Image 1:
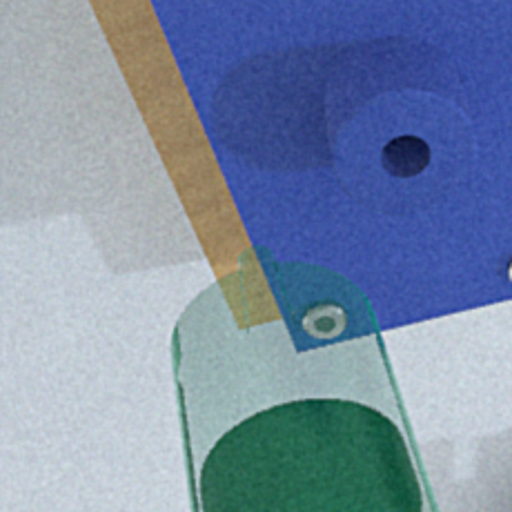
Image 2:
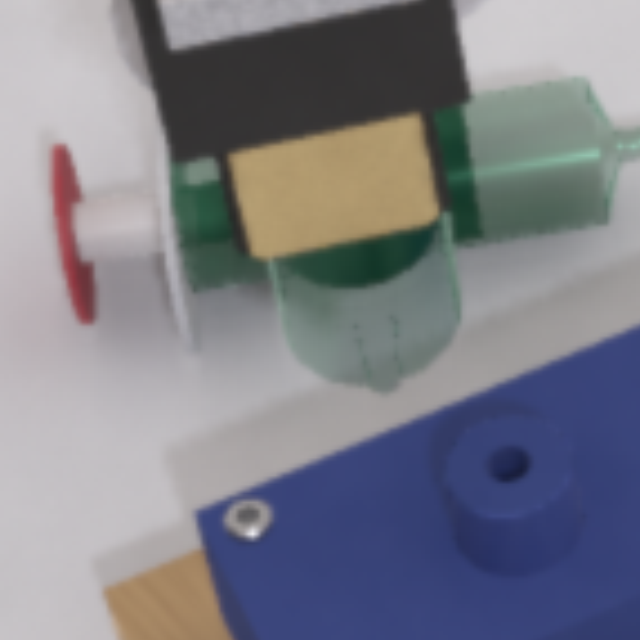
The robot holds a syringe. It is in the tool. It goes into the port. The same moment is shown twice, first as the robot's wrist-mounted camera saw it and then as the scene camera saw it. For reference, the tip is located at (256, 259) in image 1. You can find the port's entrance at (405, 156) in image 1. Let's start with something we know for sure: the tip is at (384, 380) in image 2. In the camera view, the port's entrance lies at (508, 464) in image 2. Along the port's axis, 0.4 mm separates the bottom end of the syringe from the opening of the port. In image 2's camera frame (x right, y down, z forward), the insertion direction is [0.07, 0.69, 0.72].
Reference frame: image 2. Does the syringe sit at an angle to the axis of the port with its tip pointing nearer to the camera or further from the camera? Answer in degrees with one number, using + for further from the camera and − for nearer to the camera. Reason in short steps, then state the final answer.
Tip at (384, 380)
20 mm back along its center line: (367, 286)
If it were straight, that would be at (362, 271)
The difference has a component of 14.3 px nearer to the camera
At about 6.11 px/mm, that's 14.3 / 6.11 = 2.3 mm
Its back end leans asin(2.3 / 20) = 7° that way, so its tip points further from the camera
Answer: +7
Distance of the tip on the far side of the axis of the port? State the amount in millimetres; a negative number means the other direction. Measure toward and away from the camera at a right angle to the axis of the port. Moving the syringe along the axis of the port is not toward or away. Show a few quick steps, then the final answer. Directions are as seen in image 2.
Image 2: tip at (384, 380), port at (508, 464)
Image 1: tip at (256, 259), port at (405, 156)
Let g be the gap along the axis, d the offset away from image 2's camera, and s the offset to the right in image 2
s ≈ -13.0 mm
In image 2 it looks 12.9 mm out along the axis: 0.64 g + 0.77 d + 0.02 s = 12.9
In image 1 it looks -19.1 mm across the axis (right is positive): -0.98 d + 0.21 s = -19.1
Solving: g = 0.5 mm, d = 16.7 mm
Answer: +16.7
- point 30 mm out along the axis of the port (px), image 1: (444, 344)
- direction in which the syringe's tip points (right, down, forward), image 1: [-0.23, -0.67, 0.71]
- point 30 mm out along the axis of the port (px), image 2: (480, 299)
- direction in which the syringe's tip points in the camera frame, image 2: [0.03, 0.61, 0.79]
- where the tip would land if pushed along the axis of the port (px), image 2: (385, 382)
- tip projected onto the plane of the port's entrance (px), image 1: (256, 257)
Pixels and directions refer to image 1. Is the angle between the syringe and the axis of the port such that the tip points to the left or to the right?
left
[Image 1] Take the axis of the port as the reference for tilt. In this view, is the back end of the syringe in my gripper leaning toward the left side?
No
